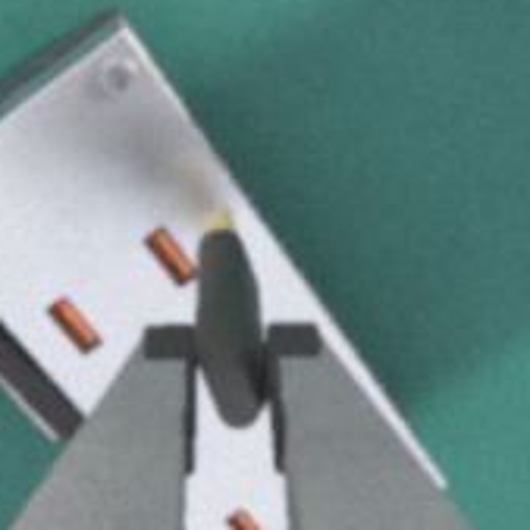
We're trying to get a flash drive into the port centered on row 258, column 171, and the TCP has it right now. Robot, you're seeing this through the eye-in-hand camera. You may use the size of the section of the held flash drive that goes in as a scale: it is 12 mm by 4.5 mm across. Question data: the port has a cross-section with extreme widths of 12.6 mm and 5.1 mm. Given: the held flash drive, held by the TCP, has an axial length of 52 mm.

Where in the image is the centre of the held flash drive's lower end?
(227, 239)
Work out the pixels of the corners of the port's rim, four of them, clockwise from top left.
(140, 240), (162, 224), (200, 275), (179, 290)
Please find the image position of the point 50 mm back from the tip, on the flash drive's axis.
(232, 388)
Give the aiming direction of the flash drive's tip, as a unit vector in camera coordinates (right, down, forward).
[-0.01, -0.52, 0.86]
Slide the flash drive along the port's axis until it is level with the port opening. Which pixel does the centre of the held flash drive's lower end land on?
(218, 219)
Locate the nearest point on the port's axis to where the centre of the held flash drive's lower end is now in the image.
(177, 279)
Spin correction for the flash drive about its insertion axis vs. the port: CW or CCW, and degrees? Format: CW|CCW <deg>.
CCW 15
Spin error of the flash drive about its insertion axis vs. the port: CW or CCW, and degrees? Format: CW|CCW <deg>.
CW 15
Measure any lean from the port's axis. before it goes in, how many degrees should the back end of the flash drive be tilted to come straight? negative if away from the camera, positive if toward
+3°
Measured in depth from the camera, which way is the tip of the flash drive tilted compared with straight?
Toward the camera
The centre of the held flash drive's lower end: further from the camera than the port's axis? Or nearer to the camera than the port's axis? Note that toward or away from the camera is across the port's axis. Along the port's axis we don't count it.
Nearer
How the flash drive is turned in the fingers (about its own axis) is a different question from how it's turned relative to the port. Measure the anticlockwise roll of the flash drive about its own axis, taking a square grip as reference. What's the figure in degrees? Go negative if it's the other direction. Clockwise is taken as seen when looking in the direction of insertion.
18
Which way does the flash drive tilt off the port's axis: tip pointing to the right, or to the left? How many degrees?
Right, 9°
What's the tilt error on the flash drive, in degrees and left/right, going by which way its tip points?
9° right
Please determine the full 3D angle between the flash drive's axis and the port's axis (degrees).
10°
